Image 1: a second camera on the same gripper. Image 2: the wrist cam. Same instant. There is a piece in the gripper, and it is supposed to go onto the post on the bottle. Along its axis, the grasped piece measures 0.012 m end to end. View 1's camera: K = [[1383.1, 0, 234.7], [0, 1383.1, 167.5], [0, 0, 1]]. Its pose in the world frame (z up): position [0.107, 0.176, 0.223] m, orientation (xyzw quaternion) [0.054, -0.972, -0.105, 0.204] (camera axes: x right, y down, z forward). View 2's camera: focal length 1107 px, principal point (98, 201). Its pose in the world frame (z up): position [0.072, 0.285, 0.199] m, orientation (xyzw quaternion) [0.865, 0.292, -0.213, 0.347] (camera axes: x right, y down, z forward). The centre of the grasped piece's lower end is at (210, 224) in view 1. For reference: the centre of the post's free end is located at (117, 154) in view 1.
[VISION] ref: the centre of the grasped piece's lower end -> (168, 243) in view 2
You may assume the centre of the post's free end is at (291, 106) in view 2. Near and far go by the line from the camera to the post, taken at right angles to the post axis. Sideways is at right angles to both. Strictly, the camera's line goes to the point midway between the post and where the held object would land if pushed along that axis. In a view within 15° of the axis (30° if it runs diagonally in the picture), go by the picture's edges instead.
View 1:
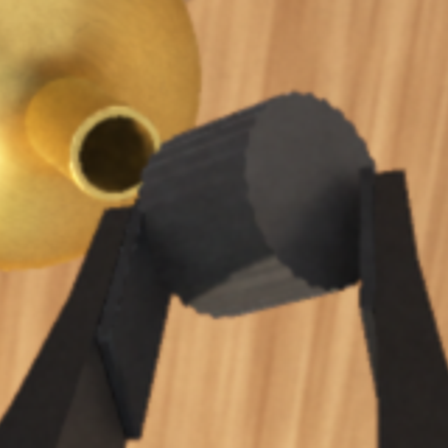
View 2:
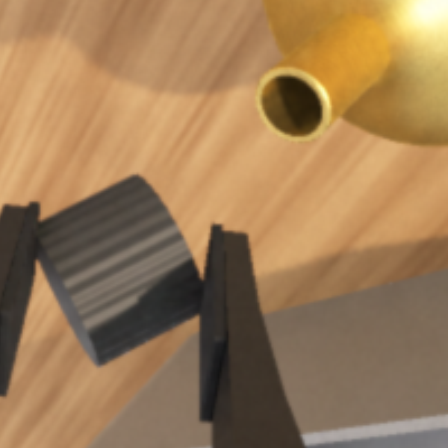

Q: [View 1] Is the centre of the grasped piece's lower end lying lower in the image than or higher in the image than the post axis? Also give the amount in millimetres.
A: higher, 1 mm
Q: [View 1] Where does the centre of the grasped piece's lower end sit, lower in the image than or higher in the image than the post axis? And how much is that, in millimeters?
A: higher, 1 mm
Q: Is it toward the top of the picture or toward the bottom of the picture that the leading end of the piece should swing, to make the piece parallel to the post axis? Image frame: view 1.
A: up
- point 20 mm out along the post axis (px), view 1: (185, 202)
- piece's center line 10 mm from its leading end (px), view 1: (296, 197)
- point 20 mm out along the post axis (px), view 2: (208, 182)
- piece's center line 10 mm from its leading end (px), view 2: (83, 286)
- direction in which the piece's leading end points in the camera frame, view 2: [0.88, -0.44, 0.16]
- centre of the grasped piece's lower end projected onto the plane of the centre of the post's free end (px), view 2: (299, 118)
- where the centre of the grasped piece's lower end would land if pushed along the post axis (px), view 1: (102, 147)
